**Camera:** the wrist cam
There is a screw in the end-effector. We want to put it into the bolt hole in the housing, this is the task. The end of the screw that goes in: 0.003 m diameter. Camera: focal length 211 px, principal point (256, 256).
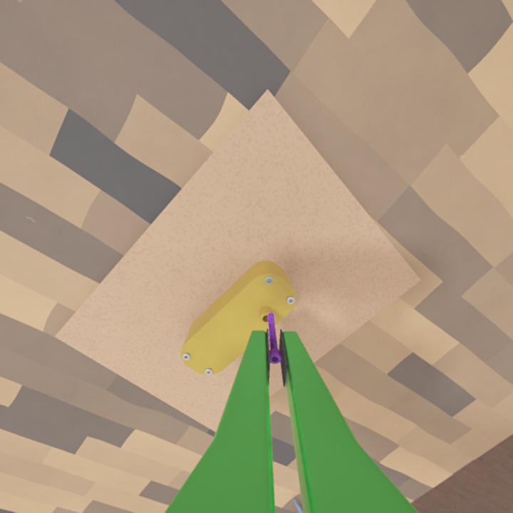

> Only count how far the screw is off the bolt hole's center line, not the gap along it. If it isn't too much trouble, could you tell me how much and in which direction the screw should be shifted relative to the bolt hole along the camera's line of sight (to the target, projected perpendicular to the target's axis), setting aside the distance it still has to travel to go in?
2.1 mm away from the camera
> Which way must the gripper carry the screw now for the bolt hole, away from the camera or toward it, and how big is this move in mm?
Away from the camera, 2.1 mm.
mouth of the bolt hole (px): (266, 319)
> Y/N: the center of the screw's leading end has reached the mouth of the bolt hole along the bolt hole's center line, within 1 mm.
yes
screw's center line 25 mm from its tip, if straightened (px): (278, 355)
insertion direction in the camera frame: [-0.05, -0.31, 0.95]
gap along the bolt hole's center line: 0.5 mm
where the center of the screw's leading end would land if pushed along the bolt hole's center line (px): (270, 314)
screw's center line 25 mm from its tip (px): (274, 355)
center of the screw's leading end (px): (270, 315)
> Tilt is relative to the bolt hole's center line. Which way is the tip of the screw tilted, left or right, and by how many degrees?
Right, 3 degrees
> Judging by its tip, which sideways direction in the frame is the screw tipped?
Right
